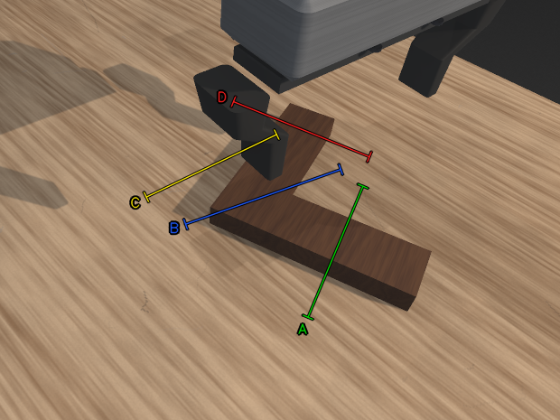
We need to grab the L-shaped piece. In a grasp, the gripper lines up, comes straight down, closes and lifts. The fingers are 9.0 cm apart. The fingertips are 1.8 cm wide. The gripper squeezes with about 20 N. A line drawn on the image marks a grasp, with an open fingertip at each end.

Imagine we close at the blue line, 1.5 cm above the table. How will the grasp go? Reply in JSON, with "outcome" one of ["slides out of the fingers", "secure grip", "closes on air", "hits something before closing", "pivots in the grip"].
{"outcome": "closes on air"}
